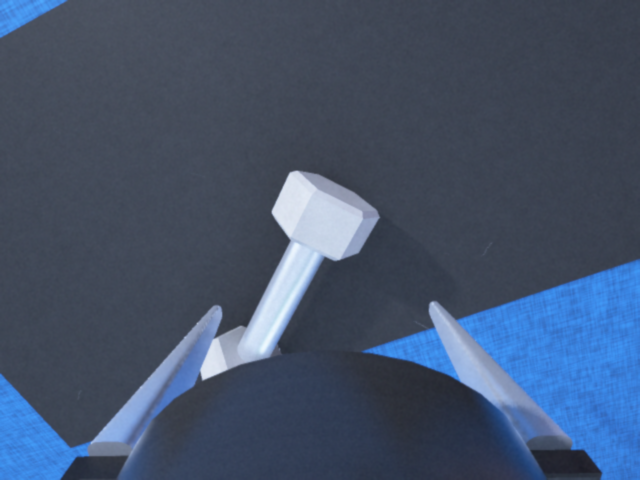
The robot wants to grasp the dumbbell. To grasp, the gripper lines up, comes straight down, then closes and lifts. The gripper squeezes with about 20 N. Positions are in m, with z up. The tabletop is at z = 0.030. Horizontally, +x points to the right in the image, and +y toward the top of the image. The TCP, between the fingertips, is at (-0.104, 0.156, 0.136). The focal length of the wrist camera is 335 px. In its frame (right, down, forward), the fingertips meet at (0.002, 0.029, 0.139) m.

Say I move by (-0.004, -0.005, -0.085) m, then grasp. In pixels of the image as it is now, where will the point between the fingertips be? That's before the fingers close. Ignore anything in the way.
(316, 245)

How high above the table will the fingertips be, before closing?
0.021 m

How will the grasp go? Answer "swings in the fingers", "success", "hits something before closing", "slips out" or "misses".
swings in the fingers
